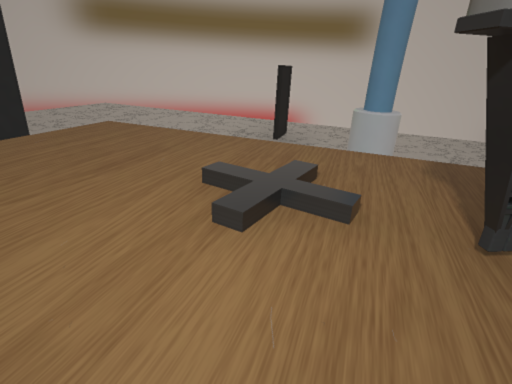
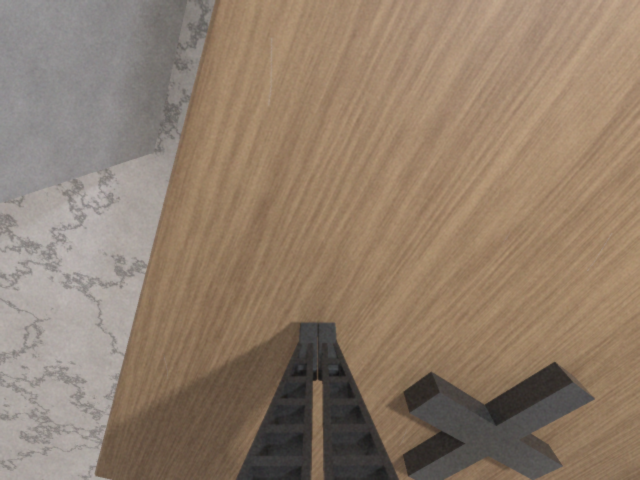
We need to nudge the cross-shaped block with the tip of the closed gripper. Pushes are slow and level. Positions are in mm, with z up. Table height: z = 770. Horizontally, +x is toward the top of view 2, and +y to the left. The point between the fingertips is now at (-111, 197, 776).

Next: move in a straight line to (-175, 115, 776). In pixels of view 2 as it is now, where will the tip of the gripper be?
(458, 409)

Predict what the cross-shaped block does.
It slides along with almost no turn.
